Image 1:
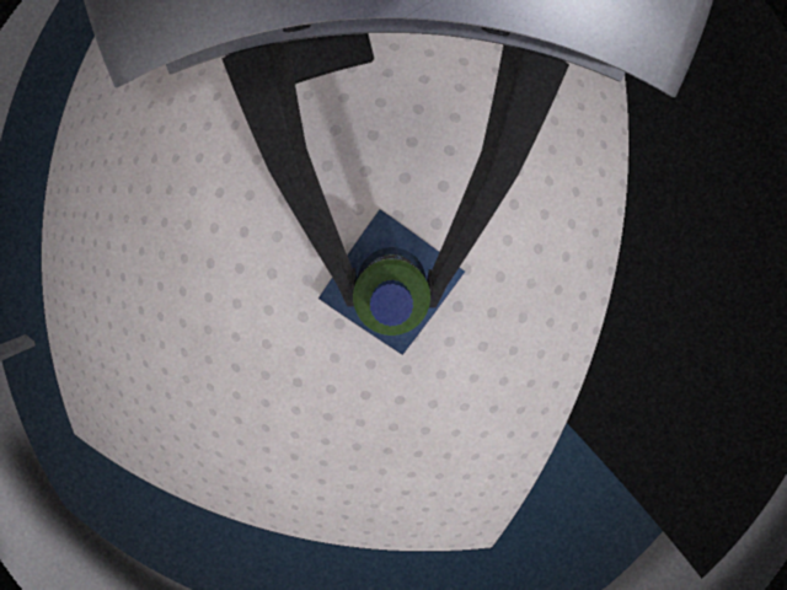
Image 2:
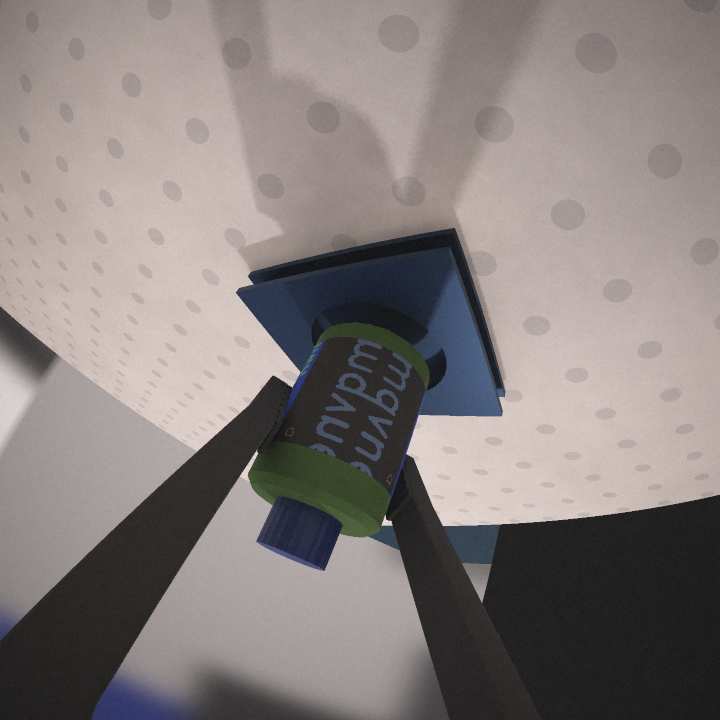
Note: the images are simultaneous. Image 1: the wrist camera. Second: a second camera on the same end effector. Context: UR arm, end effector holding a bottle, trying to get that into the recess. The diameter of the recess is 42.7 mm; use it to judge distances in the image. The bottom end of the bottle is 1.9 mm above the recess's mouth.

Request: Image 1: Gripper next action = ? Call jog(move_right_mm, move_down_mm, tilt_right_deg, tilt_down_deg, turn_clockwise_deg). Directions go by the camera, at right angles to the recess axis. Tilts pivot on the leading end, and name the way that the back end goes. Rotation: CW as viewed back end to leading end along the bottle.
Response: jog(0.0, -0.4, 2, 0, 0)

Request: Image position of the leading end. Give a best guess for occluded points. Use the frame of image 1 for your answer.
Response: (391, 283)

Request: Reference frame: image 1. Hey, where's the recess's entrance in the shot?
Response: (391, 282)

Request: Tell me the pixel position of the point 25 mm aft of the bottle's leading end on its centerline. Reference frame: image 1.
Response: (391, 290)

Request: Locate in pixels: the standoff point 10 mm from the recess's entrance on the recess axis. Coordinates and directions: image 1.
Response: (392, 284)

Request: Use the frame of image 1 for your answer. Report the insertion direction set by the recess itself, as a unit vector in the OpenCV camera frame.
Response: [-0.04, -0.19, 0.98]

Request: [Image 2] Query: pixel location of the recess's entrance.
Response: (376, 354)

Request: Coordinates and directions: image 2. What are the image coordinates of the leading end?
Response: (374, 359)

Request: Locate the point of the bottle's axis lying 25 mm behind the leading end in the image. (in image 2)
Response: (344, 430)

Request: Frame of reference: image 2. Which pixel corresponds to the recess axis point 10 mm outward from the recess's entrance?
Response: (366, 380)

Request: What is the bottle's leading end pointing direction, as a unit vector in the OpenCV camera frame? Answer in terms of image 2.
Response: [0.34, -0.75, 0.56]

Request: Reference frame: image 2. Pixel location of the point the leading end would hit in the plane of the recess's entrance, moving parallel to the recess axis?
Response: (376, 354)

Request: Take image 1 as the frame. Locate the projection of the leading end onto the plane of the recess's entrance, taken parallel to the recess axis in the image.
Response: (391, 282)

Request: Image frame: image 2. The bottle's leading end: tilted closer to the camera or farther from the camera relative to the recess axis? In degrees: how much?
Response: 1 deg farther
